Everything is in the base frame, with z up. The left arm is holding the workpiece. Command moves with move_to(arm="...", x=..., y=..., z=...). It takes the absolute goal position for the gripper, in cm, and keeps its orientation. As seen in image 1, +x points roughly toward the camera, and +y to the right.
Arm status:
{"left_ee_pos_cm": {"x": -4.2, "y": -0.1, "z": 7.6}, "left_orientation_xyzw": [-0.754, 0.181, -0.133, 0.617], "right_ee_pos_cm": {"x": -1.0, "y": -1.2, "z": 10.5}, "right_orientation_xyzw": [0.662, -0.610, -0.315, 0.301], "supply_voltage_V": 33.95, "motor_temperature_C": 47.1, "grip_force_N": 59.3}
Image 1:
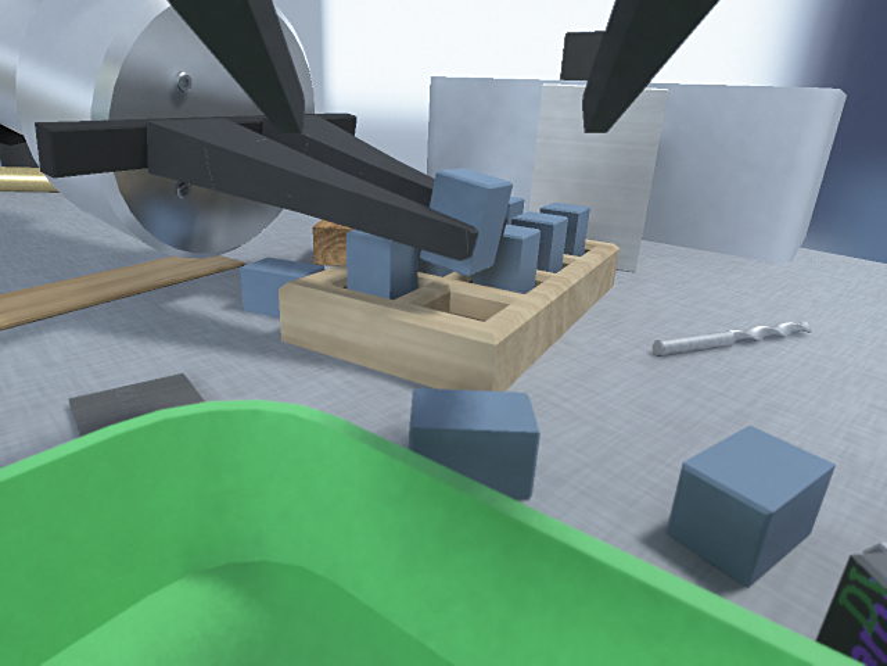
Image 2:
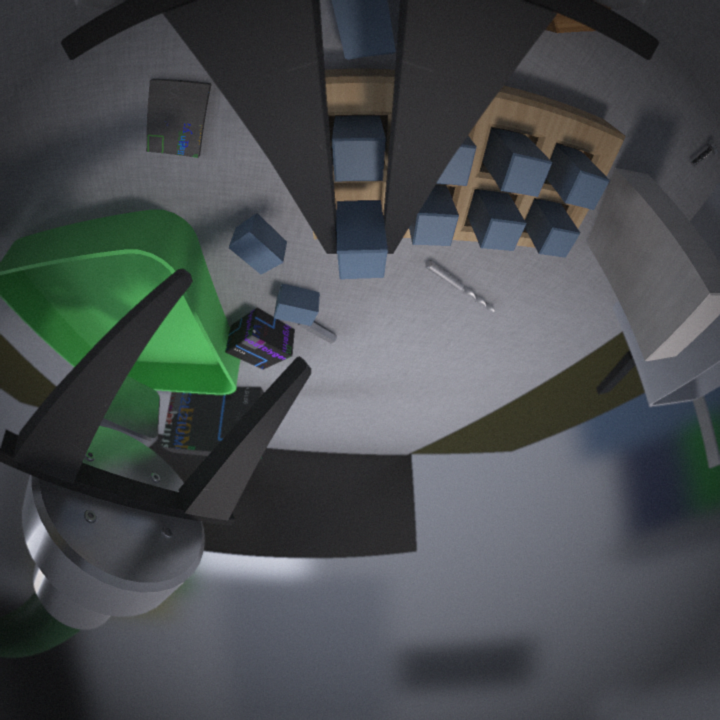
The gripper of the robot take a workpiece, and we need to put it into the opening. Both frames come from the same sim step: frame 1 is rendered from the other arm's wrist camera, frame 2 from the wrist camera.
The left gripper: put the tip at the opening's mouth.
move_to(arm="left", x=-4.1, y=0.2, z=6.6)

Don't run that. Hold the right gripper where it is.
move_to(arm="right", x=-1.0, y=-1.2, z=10.5)
